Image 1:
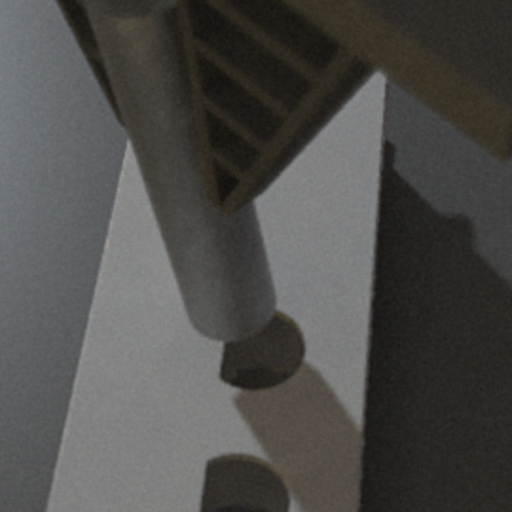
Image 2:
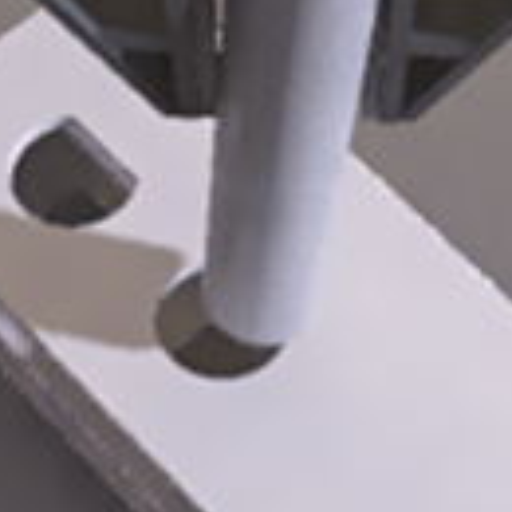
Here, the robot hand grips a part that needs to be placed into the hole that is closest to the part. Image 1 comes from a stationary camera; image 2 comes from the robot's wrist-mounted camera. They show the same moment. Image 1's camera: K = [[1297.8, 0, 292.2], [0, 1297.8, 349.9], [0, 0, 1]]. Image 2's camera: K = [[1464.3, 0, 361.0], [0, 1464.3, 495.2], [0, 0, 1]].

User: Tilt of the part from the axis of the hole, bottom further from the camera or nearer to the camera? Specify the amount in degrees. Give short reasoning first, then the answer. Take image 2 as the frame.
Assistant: Bottom at [264, 291]
30 mm back along its center line: [288, 120]
If it were straight, that would be at [260, 137]
The difference has a component of 18.0 px further from the camera
At about 8.82 px/mm, that's 18.0 / 8.82 = 2.0 mm
Its top leans asin(2.0 / 30) = 4° that way, so its bottom points nearer to the camera
=> 4 degrees nearer

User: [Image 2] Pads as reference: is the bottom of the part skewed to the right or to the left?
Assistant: left

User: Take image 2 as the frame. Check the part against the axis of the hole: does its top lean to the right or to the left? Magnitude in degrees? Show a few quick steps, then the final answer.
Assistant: Bottom at [264, 291]
30 mm back along its center line: [288, 120]
If it were straight, that would be at [260, 137]
The difference has a component of 29.8 px to the right
At about 10.45 px/mm, that's 29.8 / 10.45 = 2.9 mm
Its top leans asin(2.9 / 30) = 6° that way, so its bottom points to the left
=> 6 degrees right

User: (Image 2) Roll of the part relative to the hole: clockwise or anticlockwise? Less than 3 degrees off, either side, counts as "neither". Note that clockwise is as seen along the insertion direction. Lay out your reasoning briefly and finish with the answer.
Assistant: Across its bottom, its midline runs from [216, 298] to [310, 284]
Matched to the hole, that would run from [227, 317] to [299, 266]
So it's rolled about 29° clockwise
=> clockwise

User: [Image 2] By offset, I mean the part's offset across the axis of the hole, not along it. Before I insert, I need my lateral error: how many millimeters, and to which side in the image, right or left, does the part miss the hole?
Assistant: 5.0 mm, right

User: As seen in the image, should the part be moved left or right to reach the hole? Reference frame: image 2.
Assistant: Left
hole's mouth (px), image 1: [254, 347]
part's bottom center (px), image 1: [231, 304]
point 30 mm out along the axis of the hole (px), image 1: [246, 225]
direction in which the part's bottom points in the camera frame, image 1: [0.13, 0.57, 0.81]
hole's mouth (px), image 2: [222, 318]
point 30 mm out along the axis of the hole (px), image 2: [210, 175]
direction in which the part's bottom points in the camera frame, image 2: [-0.14, 0.43, 0.89]
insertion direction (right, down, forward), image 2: [-0.05, 0.36, 0.93]
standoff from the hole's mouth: 6.5 mm
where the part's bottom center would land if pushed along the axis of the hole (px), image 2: [264, 318]
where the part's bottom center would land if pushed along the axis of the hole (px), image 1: [234, 328]

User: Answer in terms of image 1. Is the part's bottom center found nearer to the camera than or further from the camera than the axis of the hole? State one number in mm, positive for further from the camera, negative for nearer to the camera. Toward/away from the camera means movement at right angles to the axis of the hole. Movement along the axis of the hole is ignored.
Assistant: 3.9

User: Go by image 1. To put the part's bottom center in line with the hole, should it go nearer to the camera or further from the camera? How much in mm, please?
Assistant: 3.9 mm nearer

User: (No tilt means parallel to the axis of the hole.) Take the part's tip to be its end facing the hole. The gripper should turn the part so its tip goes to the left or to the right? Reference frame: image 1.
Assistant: So the tip goes to the left.

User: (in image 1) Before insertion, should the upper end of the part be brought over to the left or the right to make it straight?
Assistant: right
